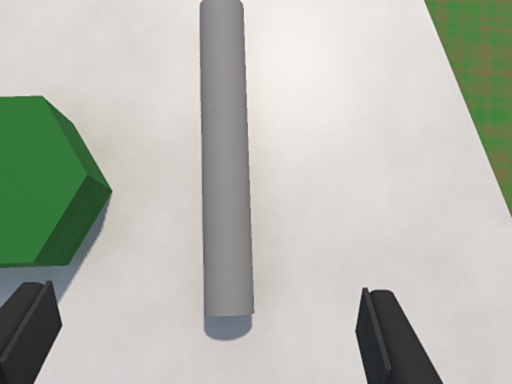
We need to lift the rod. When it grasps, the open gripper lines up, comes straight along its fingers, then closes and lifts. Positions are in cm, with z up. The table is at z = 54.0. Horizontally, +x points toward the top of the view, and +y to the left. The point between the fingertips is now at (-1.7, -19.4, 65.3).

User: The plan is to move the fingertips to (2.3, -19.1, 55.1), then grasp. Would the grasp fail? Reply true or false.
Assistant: false

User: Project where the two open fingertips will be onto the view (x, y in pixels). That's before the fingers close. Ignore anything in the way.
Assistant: (147, 204) and (299, 207)

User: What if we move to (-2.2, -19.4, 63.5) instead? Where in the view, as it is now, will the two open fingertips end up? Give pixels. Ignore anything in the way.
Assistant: (83, 321) and (344, 327)
